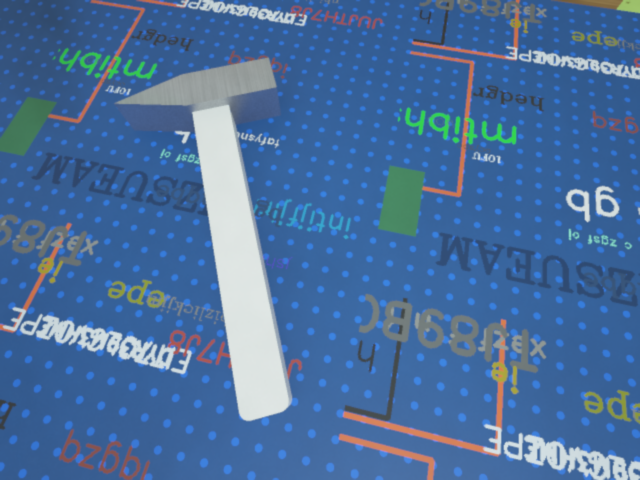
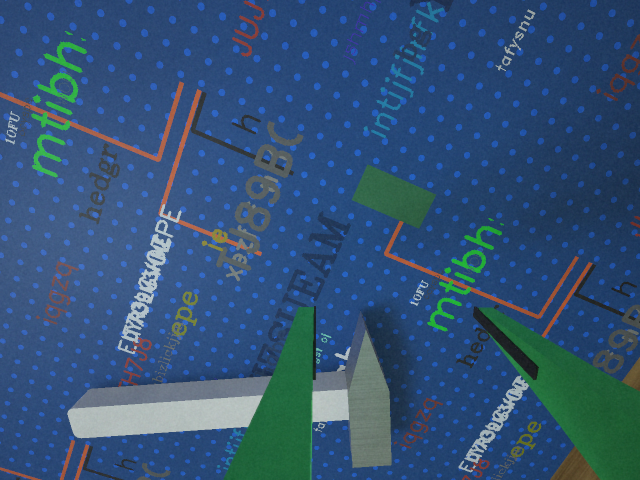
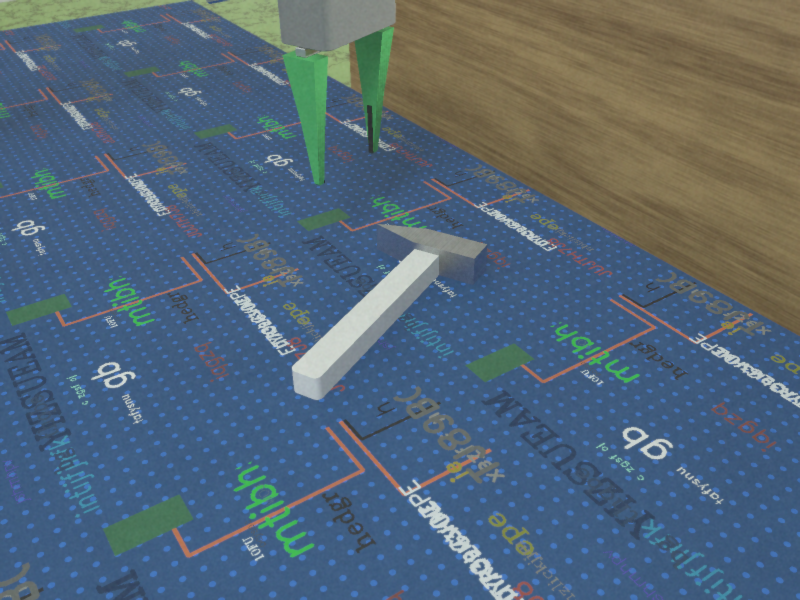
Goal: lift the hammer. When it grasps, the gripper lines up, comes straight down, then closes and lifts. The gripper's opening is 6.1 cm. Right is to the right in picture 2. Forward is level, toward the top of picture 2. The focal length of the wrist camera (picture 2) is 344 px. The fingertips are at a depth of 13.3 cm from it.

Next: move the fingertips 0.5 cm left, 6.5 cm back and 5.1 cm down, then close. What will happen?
It's held firmly, and lifts cleanly.

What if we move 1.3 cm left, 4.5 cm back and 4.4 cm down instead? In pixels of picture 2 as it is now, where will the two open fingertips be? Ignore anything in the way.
(291, 350) and (404, 351)

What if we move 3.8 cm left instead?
(218, 311) and (376, 311)

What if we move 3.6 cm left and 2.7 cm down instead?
(238, 284) and (370, 285)

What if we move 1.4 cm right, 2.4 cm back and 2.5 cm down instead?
(346, 333) and (474, 334)

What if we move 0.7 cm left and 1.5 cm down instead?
(300, 295) and (442, 296)

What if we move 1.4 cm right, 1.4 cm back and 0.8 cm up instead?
(353, 353) and (515, 353)

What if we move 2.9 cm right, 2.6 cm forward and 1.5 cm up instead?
(405, 258) and (590, 259)

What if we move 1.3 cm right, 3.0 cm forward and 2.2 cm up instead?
(358, 252) and (557, 252)
